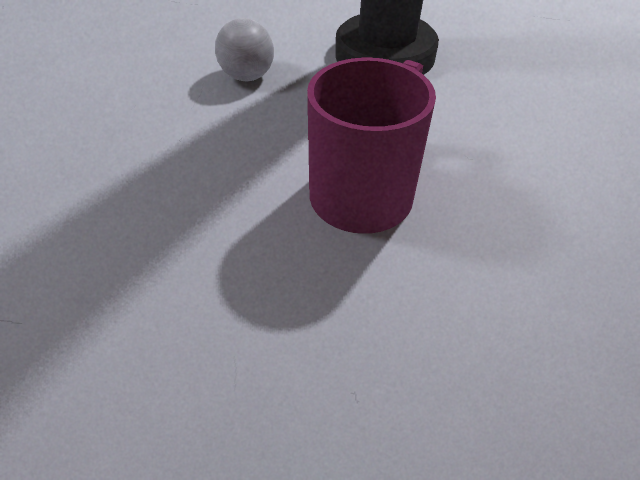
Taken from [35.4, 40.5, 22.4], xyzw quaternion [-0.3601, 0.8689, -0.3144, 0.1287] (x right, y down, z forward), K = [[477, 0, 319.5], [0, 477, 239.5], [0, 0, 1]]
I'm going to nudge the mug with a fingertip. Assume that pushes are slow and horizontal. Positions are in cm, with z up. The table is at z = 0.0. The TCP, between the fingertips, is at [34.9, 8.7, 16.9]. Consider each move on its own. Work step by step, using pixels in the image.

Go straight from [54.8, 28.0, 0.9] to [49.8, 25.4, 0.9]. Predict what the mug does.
Center of mass: [369, 149]
Path: [243, 184] to [327, 203]
Looking along the push, its line passes 3.0 cm right of the center of mass.
Pushing on the right turns it counterclockwise.
Answer: It slides, and turns counterclockwise by about 45° (seen from above).

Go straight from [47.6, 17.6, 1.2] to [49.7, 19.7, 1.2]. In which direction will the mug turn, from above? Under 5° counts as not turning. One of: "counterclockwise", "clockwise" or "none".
Center of mass: [369, 149]
Path: [430, 158] to [387, 158]
Looking along the push, its line passes 1.7 cm right of the center of mass.
Pushing on the right turns it counterclockwise.
Answer: counterclockwise

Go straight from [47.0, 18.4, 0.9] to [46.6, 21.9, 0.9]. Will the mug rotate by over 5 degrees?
Center of mass: [369, 149]
Path: [430, 172] to [402, 201]
Looking along the push, its line passes 2.9 cm left of the center of mass.
Pushing on the left turns it clockwise.
Answer: Yes.
